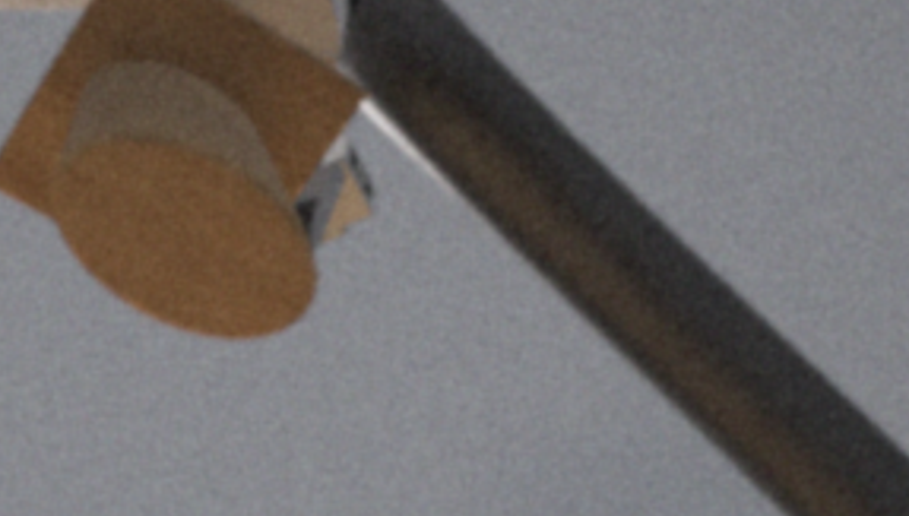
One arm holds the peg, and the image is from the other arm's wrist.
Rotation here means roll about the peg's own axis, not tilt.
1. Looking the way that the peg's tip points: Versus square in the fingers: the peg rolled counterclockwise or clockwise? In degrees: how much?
28° clockwise
